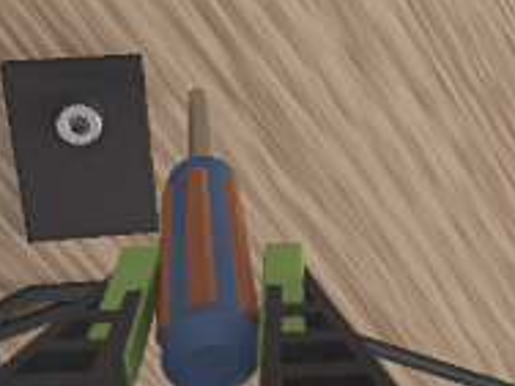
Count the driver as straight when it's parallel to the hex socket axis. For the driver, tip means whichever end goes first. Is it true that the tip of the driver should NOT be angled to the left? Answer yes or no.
yes

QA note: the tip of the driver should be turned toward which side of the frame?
Right

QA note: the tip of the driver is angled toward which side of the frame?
Left

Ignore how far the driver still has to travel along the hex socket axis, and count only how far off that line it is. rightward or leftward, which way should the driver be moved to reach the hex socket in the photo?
leftward

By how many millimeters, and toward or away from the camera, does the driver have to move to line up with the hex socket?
15 mm away from the camera.

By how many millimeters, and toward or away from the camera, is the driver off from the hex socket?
15 mm toward the camera.
